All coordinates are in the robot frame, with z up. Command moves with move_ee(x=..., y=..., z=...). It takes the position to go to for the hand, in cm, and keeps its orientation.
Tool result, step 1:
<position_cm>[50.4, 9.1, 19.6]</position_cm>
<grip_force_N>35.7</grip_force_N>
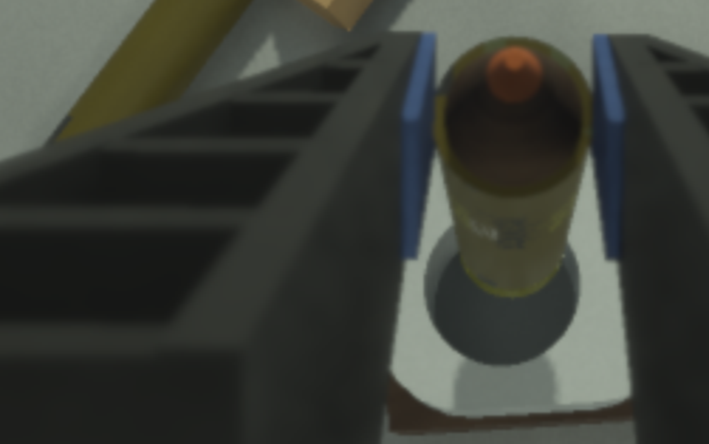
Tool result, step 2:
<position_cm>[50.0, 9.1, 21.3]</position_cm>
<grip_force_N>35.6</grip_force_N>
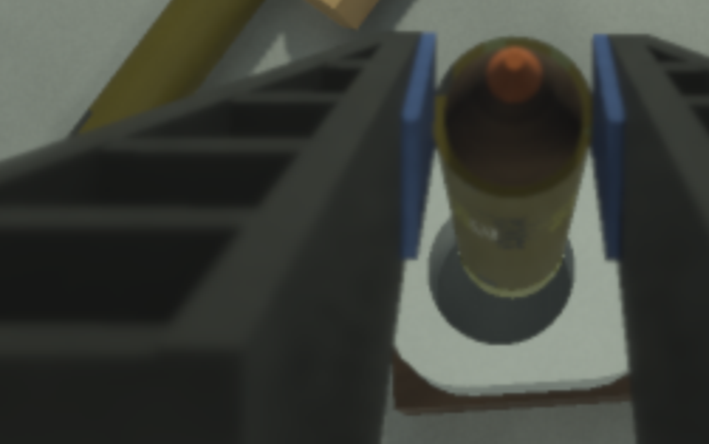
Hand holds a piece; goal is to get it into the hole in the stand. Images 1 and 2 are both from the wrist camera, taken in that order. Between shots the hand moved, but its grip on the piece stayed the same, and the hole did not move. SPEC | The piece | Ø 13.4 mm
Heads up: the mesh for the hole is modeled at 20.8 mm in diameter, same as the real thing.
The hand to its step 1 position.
move_ee(x=50.4, y=9.1, z=19.6)
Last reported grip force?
35.6 N
